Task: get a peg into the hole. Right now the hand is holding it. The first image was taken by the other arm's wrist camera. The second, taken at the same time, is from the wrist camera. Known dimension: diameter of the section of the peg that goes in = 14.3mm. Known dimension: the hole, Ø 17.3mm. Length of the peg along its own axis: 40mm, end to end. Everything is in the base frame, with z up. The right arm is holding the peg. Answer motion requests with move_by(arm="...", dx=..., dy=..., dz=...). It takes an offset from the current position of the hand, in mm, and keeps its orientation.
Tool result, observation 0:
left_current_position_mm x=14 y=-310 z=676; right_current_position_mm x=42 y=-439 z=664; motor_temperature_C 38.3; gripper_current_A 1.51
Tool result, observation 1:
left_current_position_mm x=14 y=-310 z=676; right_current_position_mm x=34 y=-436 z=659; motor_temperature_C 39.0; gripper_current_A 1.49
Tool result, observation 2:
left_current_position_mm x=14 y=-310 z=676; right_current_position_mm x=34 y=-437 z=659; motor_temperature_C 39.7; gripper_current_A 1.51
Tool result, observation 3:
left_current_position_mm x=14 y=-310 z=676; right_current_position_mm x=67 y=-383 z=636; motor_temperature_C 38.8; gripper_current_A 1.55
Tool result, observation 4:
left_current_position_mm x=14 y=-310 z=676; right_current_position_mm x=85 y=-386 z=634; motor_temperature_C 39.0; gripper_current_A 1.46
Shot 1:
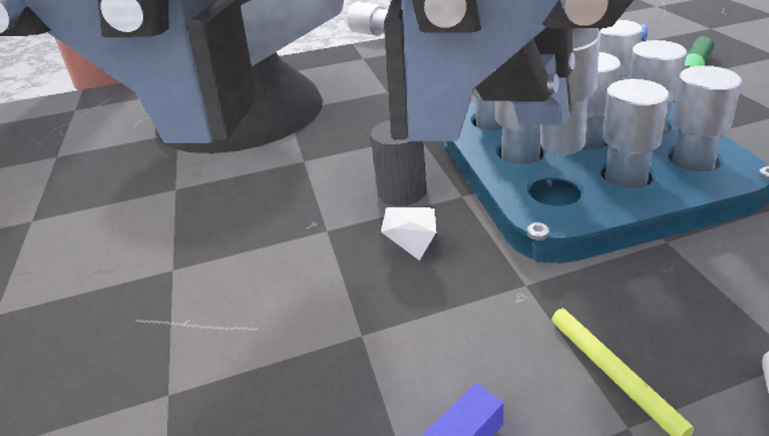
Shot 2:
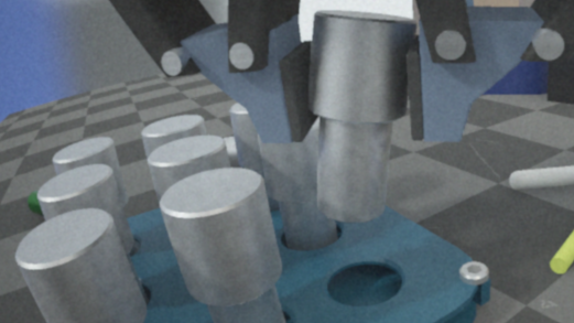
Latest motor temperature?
39.0 C
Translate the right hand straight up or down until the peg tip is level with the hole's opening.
move_by(arm="right", dx=0, dy=0, dz=-18)
